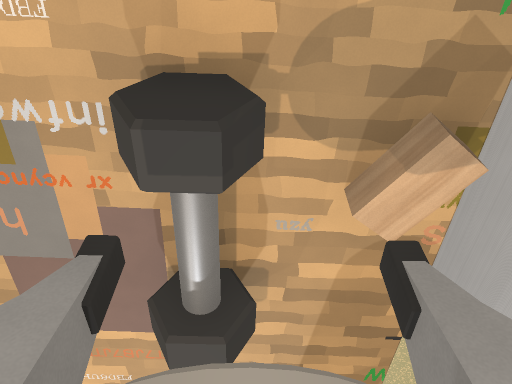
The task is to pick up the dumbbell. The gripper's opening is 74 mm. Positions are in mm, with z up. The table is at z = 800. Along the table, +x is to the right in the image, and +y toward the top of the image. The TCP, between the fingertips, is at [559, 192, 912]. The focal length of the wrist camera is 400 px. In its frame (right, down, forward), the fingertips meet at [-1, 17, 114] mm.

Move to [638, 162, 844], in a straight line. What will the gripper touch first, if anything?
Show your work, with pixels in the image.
Path of the gripper's tip: [252, 252] to [424, 197]
Height above the table: 112 mm to 44 mm
Nothing is in the way.
Answer: Nothing

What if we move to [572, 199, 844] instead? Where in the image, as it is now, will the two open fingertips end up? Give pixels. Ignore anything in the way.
[197, 124] and [375, 127]

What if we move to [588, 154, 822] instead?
[241, 184] and [382, 186]
